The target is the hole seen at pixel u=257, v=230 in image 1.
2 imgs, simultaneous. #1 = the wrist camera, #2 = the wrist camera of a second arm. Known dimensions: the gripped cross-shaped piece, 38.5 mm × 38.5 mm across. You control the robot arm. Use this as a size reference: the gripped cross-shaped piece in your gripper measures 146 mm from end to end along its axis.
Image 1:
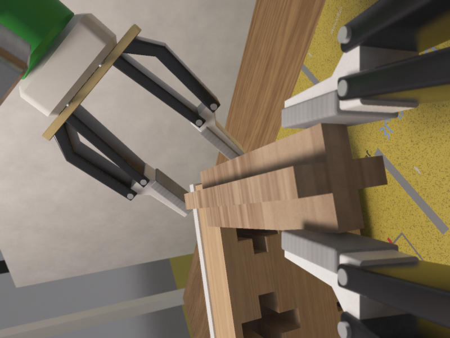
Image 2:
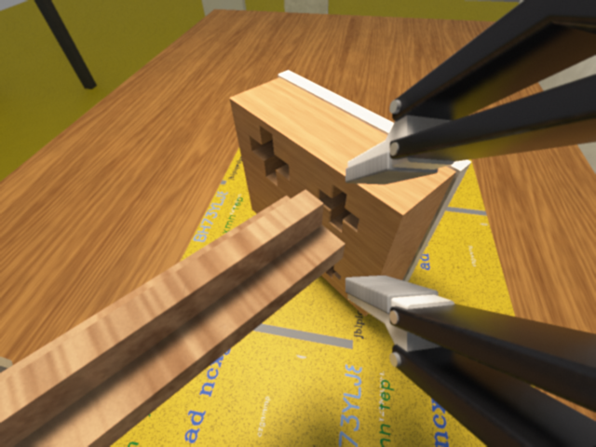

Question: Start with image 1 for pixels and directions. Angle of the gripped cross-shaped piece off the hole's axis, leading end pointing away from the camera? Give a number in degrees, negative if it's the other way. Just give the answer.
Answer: 0

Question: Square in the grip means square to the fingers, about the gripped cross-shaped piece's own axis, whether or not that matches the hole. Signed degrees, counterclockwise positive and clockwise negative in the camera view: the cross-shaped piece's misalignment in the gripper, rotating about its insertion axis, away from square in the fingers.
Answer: 6°

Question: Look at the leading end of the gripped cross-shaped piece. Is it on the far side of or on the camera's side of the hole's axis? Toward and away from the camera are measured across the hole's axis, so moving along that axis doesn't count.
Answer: camera's side

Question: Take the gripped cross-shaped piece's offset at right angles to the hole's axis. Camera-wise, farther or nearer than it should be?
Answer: Nearer
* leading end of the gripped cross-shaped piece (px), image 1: (211, 198)
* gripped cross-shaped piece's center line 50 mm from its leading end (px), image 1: (238, 193)
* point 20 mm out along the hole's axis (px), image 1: (267, 231)
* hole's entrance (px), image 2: (336, 209)
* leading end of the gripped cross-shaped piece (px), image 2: (313, 225)
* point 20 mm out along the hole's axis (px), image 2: (317, 223)
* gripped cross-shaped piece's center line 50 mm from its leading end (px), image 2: (221, 290)
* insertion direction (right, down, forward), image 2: [0.76, -0.51, 0.41]
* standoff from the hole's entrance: 57.1 mm
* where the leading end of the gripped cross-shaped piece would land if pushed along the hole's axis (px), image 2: (390, 171)
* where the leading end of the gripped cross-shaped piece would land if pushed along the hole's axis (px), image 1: (190, 201)

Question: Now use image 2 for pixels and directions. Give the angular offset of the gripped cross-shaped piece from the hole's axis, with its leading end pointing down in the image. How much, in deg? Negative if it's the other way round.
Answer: 0
